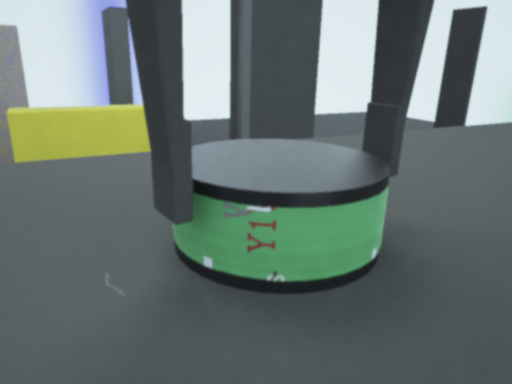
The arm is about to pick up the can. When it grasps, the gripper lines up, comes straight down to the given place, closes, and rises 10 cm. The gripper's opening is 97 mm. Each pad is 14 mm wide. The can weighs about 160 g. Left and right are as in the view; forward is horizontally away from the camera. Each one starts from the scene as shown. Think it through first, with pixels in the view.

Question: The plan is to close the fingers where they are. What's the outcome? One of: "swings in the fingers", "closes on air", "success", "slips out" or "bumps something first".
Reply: Open fingertips: (182, 212) and (373, 173)
Their height above the table: 24 mm
Way in: clear.
The fingers overlap it by 11 mm from their tips.
Width at the pads: 84 mm
Once gripped, the pads press on it head-on.
Weight: about 160 g
Center of mass: (277, 200), 7 mm horizontally from the middle of where it's gripped
The pads can hold that.
Answer: success

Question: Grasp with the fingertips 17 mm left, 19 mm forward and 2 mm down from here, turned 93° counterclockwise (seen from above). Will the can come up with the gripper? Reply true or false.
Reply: Open fingertips: (196, 158) and (336, 212)
Their height above the table: 22 mm
Way in: a finger hits the can at (355, 173).
Answer: false

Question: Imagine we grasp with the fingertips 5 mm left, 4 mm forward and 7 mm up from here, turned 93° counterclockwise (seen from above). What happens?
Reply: Open fingertips: (216, 148) and (386, 205)
Their height above the table: 30 mm
Way in: clear.
The fingers overlap it by 5 mm from their tips.
Width at the pads: 84 mm
Once gripped, the pads press on it head-on.
Weight: about 160 g
Center of mass: (277, 200), 2 mm horizontally from the middle of where it's gripped
The pads can hold that.
Answer: It's held firmly, and lifts cleanly.
